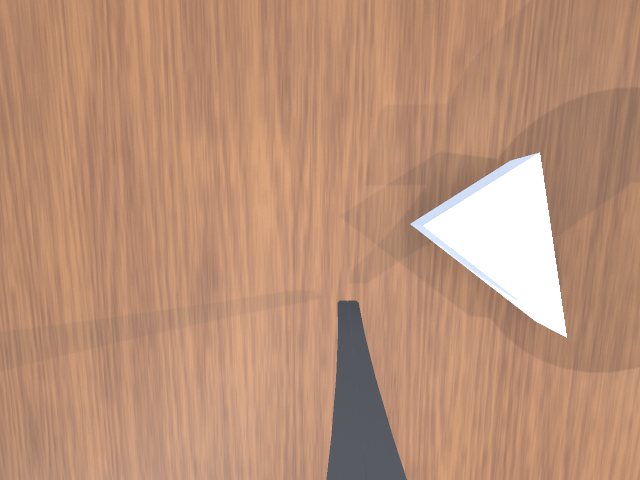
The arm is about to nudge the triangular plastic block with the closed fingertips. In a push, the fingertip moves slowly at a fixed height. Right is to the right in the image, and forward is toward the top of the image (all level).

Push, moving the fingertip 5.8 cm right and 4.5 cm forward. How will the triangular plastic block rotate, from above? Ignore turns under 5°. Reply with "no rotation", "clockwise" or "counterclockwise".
clockwise

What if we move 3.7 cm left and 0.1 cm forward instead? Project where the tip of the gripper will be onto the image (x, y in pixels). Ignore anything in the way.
(267, 299)

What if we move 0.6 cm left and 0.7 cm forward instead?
(334, 287)

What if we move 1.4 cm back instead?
(347, 332)

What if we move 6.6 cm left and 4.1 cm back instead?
(208, 384)

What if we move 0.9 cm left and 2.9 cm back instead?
(327, 361)

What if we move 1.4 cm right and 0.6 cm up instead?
(380, 307)
